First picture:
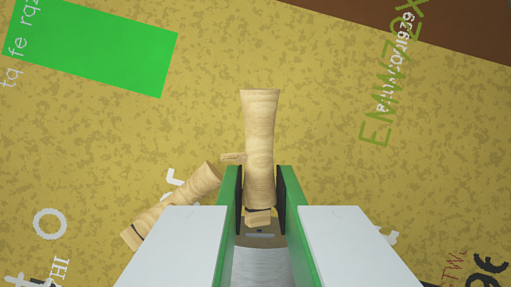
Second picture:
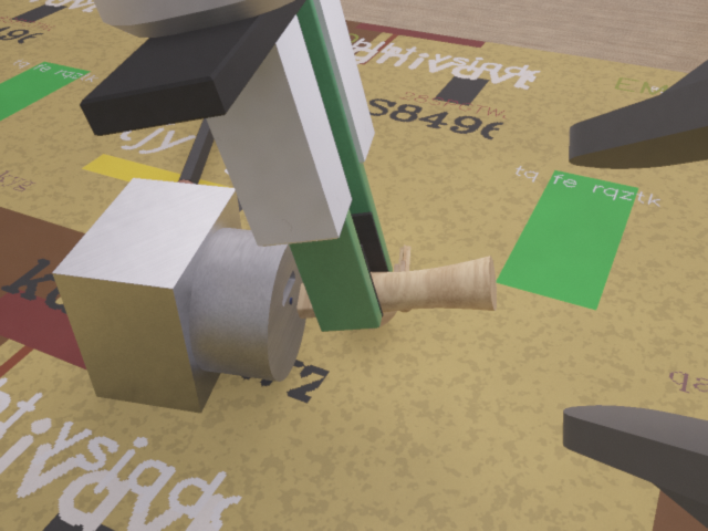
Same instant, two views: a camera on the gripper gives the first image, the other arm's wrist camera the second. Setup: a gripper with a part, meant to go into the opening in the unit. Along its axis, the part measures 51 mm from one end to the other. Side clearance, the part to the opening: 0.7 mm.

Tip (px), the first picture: (258, 224)
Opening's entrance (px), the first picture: (259, 235)
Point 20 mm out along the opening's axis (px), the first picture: (261, 181)
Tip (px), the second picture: (300, 299)
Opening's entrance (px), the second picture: (288, 286)
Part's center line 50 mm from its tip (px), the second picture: (487, 283)
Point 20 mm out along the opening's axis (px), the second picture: (362, 295)
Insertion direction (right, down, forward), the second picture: [-0.98, -0.11, 0.18]
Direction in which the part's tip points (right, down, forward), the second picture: [-0.95, 0.09, 0.29]
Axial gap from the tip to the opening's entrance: 2.9 mm
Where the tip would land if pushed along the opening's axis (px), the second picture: (290, 297)
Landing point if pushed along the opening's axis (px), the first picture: (258, 231)
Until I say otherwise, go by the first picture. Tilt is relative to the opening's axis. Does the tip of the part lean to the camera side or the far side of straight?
It leans to the far side, by 14°.
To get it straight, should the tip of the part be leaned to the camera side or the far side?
Lean it 14° to the camera side.
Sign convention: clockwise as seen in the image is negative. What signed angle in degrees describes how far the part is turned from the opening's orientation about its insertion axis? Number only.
17
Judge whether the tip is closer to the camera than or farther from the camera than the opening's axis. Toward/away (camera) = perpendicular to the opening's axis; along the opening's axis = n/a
Farther
